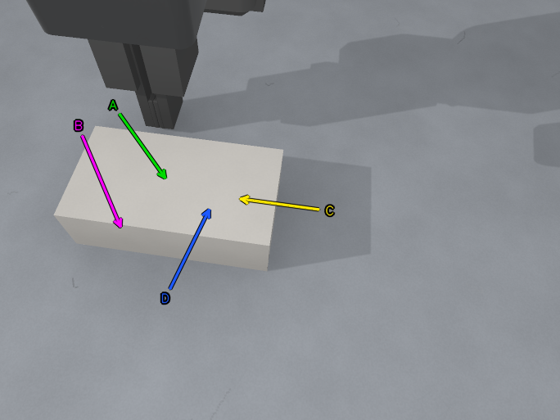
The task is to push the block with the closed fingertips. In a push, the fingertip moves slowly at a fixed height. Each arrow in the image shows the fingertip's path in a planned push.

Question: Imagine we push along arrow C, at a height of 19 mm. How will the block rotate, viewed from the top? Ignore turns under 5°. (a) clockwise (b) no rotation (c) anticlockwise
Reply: b
